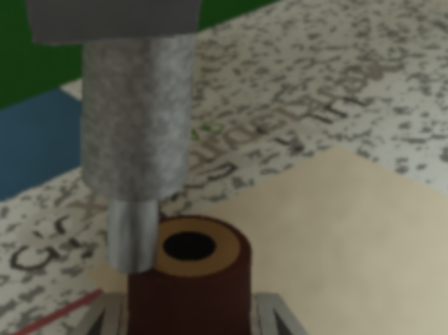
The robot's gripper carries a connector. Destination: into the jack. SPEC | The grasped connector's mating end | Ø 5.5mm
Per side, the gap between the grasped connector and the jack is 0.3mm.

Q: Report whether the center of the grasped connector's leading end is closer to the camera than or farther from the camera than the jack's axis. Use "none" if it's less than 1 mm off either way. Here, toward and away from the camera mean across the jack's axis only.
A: closer
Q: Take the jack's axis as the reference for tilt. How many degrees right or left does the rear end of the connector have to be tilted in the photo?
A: 3° left.
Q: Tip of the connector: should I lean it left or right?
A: Right.
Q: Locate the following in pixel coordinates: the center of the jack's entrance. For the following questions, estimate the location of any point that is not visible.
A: [189, 246]
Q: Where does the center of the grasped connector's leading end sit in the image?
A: [132, 263]
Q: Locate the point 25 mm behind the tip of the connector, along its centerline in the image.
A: [138, 49]
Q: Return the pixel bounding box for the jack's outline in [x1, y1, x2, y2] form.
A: [162, 231, 216, 261]
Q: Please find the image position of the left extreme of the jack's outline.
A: [162, 246]
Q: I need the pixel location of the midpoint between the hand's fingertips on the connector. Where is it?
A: [110, 8]
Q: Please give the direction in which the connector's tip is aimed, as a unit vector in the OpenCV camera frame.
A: [-0.04, 0.96, 0.26]
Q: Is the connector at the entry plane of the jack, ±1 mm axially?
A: yes
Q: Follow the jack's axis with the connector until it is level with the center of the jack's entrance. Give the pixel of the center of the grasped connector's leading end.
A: [132, 267]
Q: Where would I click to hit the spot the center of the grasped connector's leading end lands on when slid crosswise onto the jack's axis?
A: [189, 242]
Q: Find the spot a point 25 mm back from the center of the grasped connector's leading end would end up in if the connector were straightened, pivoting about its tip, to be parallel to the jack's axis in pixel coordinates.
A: [128, 47]
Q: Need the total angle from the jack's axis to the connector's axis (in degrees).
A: 3 deg
